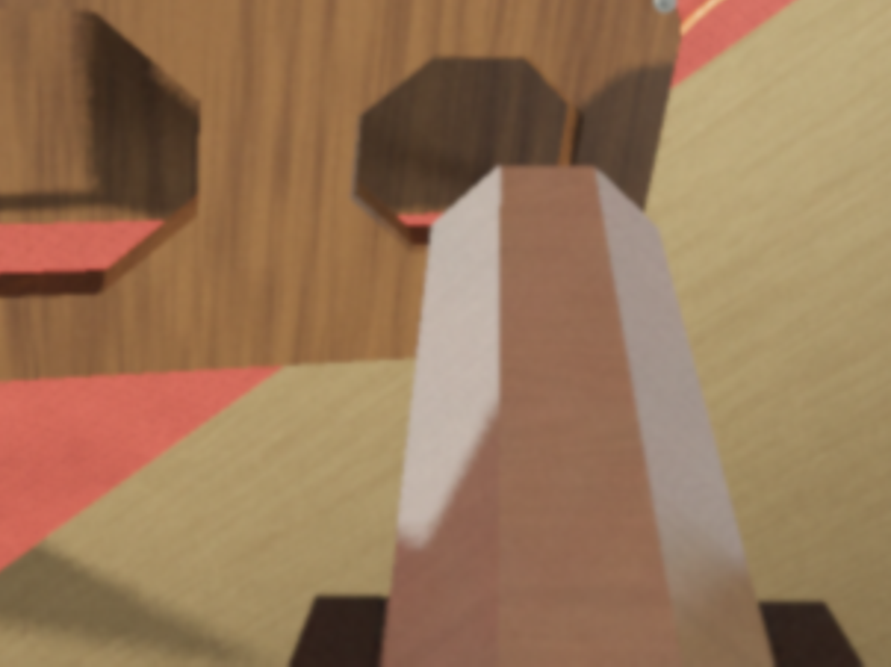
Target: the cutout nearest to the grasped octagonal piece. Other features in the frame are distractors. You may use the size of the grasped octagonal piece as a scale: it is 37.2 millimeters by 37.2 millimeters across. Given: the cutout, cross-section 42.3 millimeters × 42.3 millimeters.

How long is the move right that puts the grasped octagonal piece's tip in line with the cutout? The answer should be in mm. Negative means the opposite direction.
-6.5

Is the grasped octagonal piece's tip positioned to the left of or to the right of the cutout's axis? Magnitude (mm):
6.5 mm right

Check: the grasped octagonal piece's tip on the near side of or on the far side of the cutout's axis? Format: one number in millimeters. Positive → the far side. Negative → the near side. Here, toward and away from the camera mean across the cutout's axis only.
+2.9

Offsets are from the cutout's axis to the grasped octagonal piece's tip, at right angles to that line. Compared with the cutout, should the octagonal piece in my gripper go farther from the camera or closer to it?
It should go closer to the camera.

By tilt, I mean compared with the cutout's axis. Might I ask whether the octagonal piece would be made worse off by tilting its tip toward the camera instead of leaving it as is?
No

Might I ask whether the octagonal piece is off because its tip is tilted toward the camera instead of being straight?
No

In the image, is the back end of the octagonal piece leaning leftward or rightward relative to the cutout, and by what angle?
Leftward, 9.7°

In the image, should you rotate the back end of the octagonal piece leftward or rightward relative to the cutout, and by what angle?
Rightward, 9.7°

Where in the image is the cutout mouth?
[468, 157]

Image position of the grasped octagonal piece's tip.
[543, 262]

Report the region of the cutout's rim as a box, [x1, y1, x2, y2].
[356, 59, 577, 247]

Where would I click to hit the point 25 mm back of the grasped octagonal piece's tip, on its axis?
[550, 361]

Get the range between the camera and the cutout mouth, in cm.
20.7 cm

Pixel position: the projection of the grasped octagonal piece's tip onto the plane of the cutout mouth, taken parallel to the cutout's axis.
[504, 157]

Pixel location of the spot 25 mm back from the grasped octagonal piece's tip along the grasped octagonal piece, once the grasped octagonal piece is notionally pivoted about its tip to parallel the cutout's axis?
[585, 374]
